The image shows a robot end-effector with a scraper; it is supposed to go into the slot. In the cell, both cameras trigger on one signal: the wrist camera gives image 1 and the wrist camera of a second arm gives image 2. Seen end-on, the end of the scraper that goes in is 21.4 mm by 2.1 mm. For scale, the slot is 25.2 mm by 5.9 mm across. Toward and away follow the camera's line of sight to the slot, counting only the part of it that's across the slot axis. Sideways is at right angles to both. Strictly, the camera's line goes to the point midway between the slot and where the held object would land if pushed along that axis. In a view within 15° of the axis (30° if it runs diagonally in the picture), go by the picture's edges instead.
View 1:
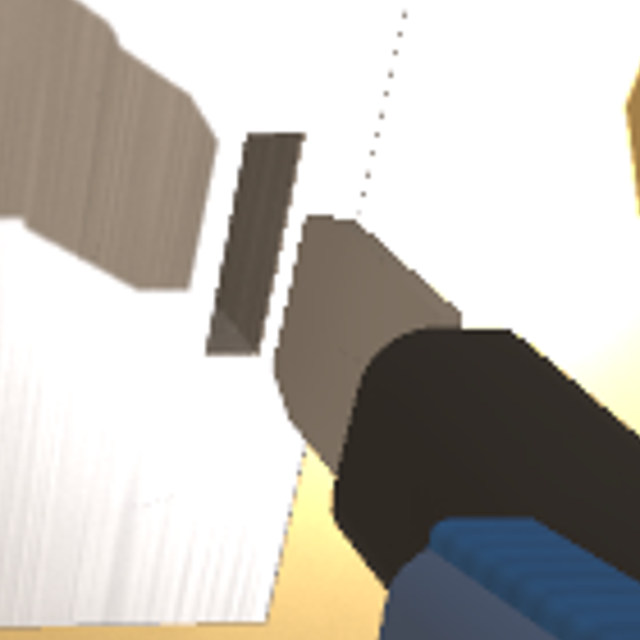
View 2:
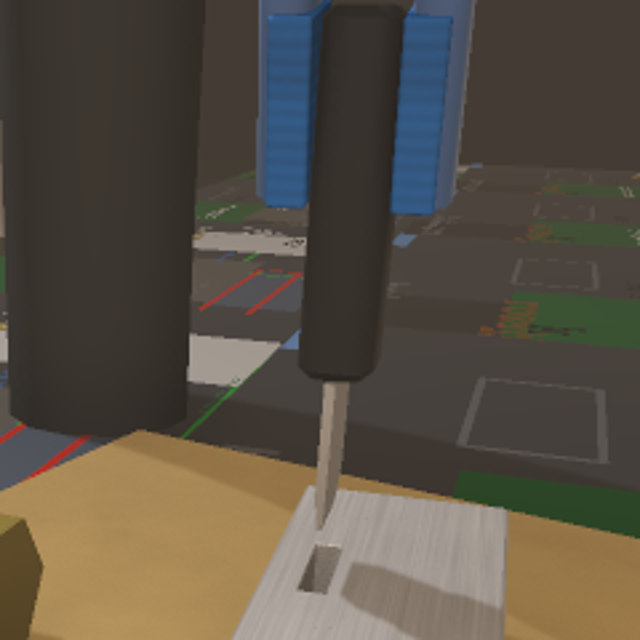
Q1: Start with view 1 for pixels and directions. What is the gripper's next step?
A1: It's lined up and straight, so slide it straight in.
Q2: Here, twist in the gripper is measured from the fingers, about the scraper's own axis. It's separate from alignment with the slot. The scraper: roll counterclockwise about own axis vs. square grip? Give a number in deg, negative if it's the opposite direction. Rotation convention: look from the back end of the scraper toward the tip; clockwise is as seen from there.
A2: 0
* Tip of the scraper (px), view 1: [292, 292]
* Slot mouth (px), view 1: [253, 248]
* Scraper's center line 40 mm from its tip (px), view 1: [466, 477]
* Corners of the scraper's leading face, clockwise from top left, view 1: [304, 213], [314, 213], [280, 367], [270, 367]
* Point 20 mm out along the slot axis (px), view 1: [322, 323]
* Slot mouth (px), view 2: [321, 567]
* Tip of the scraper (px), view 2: [325, 515]
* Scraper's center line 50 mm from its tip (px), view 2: [347, 275]
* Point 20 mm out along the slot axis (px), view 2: [328, 479]
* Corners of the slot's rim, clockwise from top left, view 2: [316, 543], [343, 546], [325, 593], [297, 589]
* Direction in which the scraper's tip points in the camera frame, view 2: [-0.02, 0.92, 0.40]
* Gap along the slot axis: 12 mm
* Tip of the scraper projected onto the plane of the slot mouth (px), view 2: [321, 567]
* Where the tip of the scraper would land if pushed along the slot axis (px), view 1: [252, 249]
